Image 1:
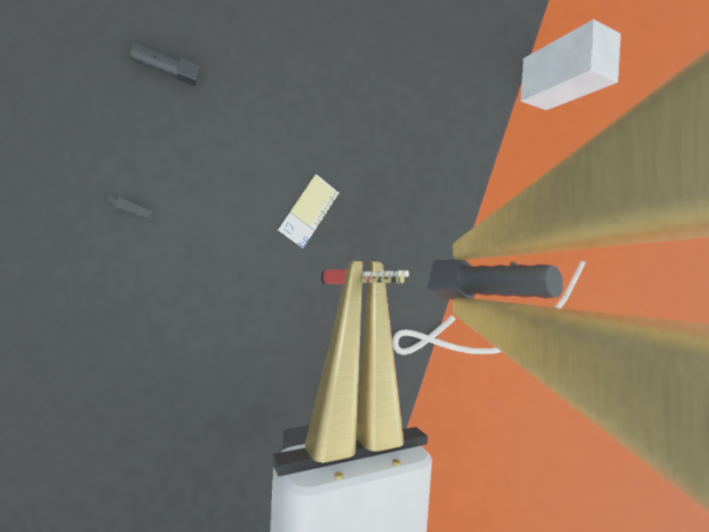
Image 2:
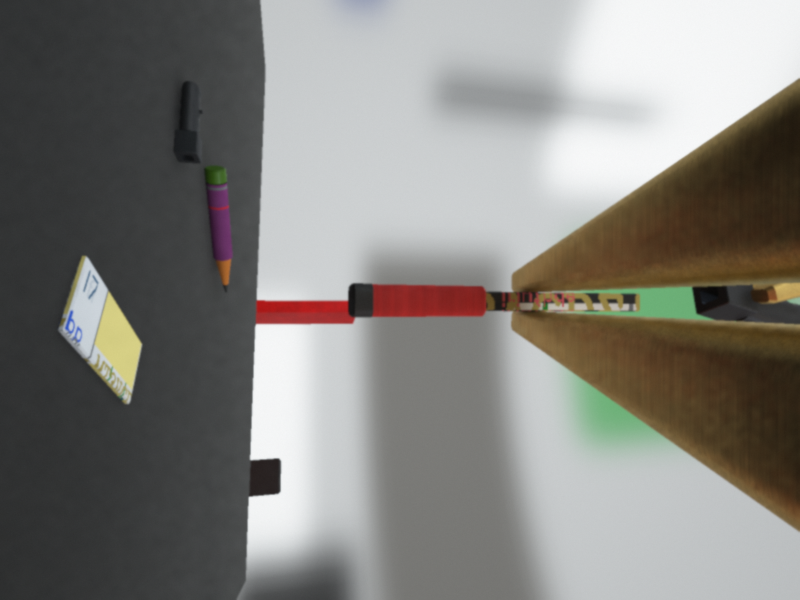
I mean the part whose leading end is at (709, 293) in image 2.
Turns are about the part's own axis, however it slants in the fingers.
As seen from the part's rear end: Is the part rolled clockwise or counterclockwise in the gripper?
Clockwise

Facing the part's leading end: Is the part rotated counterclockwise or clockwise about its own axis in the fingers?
Counterclockwise

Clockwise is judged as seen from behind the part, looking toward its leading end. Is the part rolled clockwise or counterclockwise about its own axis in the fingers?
Clockwise

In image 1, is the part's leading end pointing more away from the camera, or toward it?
Away
